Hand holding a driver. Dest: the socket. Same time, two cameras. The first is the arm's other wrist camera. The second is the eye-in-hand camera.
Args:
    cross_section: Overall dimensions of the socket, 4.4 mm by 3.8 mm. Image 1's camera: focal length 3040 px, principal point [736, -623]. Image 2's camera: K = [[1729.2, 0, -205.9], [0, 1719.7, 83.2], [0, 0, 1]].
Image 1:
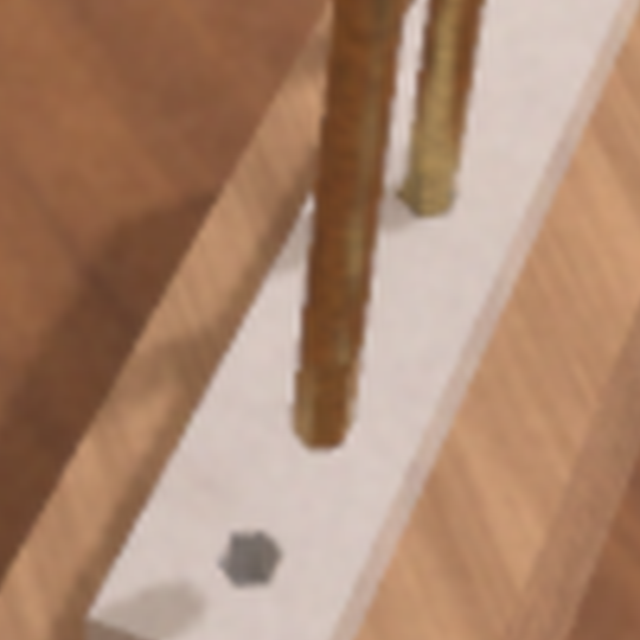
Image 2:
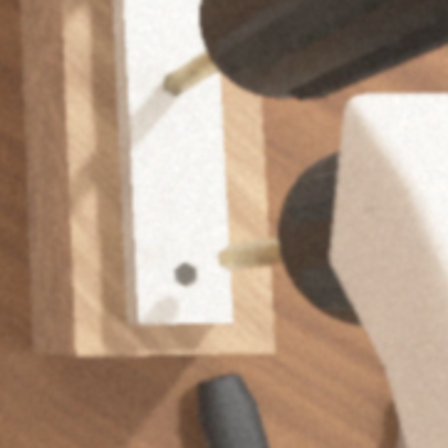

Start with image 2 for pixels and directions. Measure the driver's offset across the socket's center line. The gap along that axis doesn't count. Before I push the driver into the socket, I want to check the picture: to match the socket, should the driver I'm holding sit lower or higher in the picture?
lower

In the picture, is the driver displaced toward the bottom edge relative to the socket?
No

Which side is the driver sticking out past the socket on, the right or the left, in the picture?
right

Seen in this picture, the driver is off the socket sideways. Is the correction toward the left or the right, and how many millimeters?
Toward the left, 3.3 mm
